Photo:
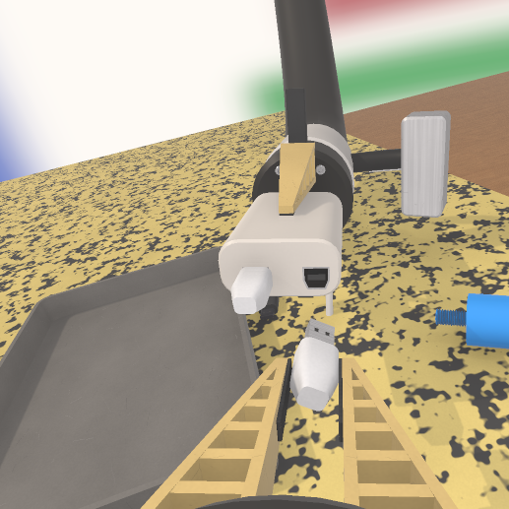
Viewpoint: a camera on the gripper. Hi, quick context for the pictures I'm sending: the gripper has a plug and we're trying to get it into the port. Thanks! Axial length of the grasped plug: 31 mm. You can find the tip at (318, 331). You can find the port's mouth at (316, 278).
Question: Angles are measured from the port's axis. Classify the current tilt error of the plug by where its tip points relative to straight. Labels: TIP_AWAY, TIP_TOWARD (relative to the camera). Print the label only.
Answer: TIP_AWAY
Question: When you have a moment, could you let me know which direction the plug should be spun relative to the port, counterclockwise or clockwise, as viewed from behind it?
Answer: Counterclockwise
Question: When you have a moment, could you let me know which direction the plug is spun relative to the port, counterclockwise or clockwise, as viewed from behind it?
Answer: Clockwise
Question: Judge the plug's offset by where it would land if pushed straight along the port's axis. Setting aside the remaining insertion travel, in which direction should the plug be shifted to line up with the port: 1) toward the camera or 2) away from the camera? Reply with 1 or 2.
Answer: 1
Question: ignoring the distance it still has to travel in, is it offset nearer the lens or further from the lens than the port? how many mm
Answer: further from the lens, 7 mm
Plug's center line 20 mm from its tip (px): (315, 370)
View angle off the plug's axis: 32 degrees
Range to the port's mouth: 14.9 cm
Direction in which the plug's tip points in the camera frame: [0.04, -0.36, 0.93]
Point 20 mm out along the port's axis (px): (312, 307)
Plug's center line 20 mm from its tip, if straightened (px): (313, 373)
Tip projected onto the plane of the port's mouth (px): (322, 295)
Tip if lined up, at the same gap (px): (311, 311)
